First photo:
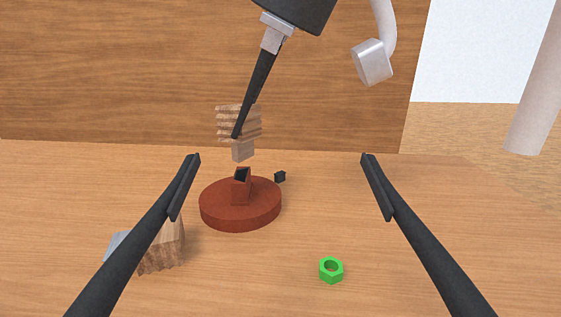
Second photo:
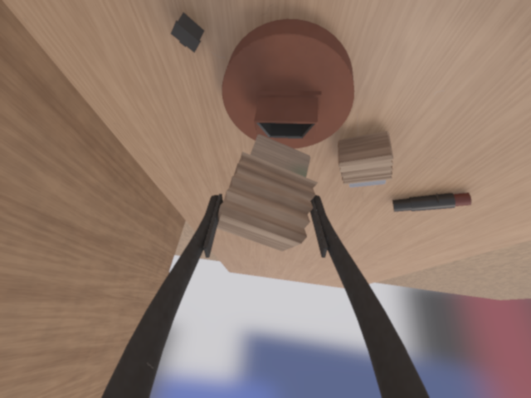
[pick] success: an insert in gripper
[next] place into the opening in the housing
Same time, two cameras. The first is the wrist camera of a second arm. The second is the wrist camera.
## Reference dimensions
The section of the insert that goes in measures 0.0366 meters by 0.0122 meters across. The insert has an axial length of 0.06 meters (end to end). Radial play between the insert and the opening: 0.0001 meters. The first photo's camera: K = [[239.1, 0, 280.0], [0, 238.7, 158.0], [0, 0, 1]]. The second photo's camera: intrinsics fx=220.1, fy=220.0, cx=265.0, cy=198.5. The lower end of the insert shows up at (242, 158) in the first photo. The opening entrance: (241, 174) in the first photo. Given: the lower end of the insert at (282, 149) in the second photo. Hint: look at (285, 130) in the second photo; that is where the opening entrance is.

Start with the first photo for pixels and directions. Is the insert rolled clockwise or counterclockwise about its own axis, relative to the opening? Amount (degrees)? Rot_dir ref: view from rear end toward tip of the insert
Clockwise, 22°
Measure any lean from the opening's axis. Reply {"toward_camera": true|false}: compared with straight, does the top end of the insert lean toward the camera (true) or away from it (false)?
{"toward_camera": false}
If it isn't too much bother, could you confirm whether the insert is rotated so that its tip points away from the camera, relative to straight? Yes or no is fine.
No
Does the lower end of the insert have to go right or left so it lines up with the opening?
Left
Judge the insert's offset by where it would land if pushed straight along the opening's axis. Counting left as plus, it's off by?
-2.6 mm
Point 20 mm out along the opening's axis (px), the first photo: (239, 158)
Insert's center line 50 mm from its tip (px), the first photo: (239, 114)
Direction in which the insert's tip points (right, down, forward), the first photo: [0.01, 0.96, 0.27]
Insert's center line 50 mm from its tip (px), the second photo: (260, 218)
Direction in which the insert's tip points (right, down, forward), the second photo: [0.27, -0.87, 0.42]
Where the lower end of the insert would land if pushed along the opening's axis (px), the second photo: (284, 128)
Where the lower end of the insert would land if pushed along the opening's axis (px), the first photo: (243, 173)
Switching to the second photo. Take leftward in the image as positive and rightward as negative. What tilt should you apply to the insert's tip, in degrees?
8°
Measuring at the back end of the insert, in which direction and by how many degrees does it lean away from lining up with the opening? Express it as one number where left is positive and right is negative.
+8°
